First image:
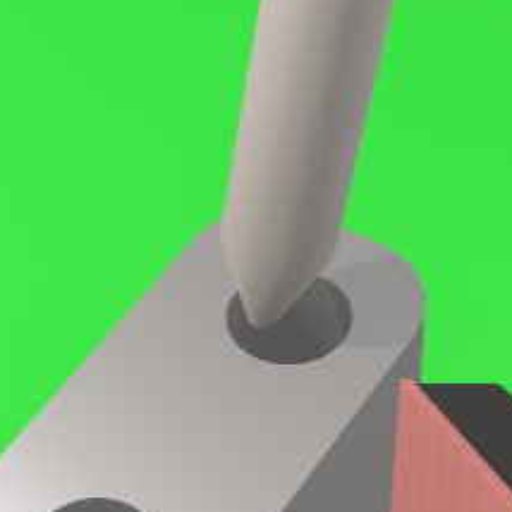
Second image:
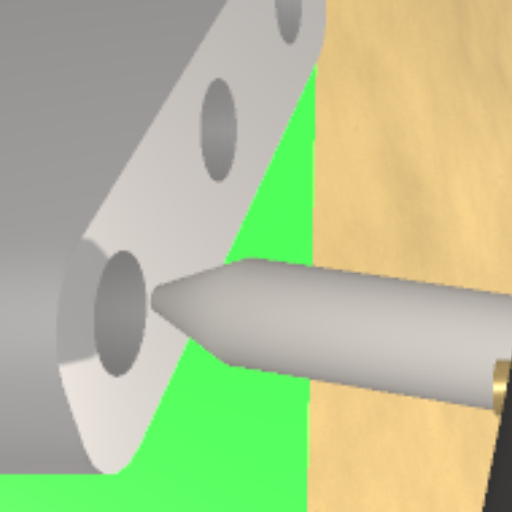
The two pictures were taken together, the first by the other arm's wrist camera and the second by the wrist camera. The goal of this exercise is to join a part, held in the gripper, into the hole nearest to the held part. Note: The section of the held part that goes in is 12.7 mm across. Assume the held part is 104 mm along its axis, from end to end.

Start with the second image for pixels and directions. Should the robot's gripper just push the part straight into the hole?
Not yet. Tilt the part's rear end 8 degrees up in the image and 14 degrees away from the camera, pivoting on its tip. Shift the part 1.7 mm down in the image and 3.7 mm towards the camera. Then slide it straight in.
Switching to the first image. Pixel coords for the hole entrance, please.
(288, 316)
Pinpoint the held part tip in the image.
(261, 319)
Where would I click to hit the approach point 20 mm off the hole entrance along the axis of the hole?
(283, 197)
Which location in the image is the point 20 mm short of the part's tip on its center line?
(290, 175)
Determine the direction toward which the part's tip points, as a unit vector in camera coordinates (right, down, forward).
[-0.04, 0.80, 0.60]
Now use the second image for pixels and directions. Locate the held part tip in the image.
(158, 298)
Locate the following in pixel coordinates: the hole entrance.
(121, 313)
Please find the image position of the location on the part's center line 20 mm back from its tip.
(308, 321)
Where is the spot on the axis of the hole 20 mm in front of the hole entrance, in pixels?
(294, 313)
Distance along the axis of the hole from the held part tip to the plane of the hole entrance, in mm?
2.8 mm
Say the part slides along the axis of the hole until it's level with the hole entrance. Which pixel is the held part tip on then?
(135, 298)
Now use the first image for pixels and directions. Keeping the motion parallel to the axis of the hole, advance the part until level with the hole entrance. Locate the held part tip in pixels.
(262, 334)
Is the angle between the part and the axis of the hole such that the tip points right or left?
left
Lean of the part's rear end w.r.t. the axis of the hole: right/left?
right
